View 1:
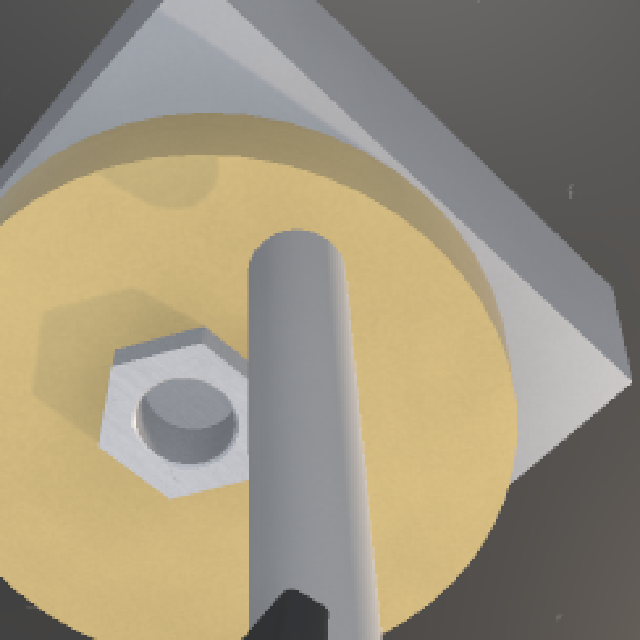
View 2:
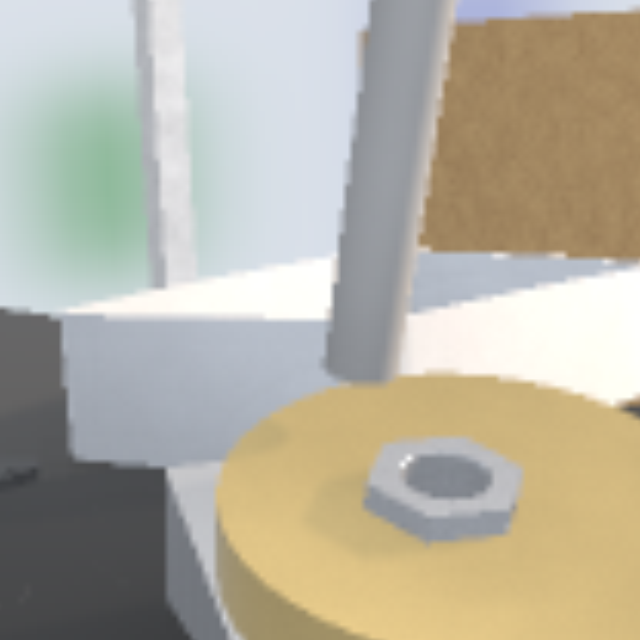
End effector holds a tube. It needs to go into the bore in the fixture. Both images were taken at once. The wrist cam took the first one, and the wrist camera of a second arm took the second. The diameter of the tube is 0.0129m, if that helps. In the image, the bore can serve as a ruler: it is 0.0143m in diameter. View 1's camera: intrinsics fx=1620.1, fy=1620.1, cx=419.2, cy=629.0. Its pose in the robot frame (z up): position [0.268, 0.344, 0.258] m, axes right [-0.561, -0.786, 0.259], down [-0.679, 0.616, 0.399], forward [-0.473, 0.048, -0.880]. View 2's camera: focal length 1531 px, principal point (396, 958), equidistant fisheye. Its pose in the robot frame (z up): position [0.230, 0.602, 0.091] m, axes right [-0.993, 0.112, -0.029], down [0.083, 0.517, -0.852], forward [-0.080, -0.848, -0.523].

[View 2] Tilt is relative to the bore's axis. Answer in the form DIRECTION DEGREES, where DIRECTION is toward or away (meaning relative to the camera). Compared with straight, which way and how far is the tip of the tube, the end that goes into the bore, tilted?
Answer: toward 2
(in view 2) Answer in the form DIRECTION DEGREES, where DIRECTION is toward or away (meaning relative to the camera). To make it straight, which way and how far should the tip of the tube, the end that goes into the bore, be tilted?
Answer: away 2
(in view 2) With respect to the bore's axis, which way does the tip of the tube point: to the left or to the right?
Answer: Left
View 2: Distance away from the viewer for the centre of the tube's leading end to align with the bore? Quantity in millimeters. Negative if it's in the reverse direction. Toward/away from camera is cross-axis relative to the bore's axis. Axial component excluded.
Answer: -26.2
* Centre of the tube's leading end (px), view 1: (297, 274)
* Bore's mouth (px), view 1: (185, 423)
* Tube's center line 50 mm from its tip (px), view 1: (308, 496)
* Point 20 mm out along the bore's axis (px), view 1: (173, 501)
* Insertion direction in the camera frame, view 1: [-0.03, -0.62, 0.79]
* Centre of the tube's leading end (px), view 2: (361, 368)
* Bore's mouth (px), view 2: (446, 474)
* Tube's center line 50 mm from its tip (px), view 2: (400, 94)
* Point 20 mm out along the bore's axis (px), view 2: (458, 365)
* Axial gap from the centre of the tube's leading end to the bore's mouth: 4.4 mm
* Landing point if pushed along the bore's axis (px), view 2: (359, 390)
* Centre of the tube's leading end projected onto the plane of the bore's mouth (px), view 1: (298, 260)
